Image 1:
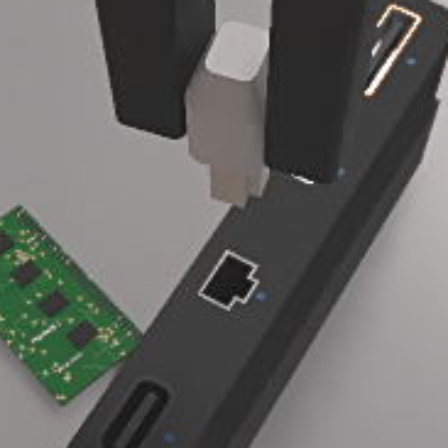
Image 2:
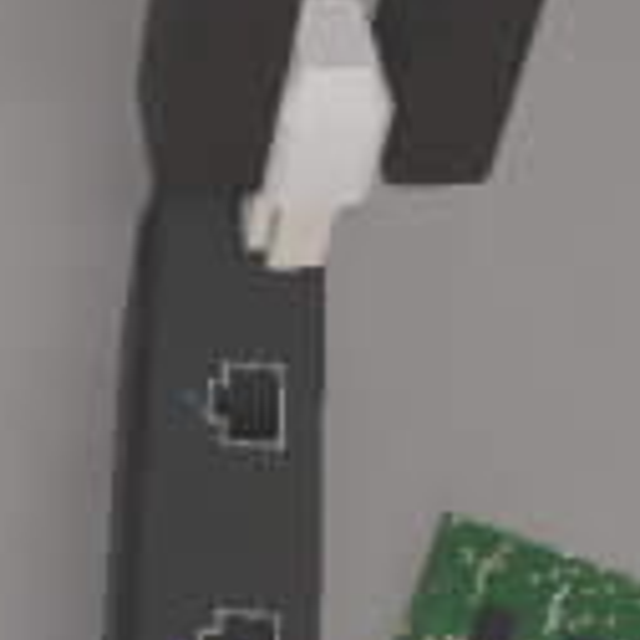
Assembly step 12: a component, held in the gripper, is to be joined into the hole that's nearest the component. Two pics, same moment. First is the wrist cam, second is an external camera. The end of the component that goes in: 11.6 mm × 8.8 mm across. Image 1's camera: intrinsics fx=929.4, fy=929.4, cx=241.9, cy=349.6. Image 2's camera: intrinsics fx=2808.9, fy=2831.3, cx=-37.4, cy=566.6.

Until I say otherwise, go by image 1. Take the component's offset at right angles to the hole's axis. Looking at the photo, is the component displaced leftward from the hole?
No
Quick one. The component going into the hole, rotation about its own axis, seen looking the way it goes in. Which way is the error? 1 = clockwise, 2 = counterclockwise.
2
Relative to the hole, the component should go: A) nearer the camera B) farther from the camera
A
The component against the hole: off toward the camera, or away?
away
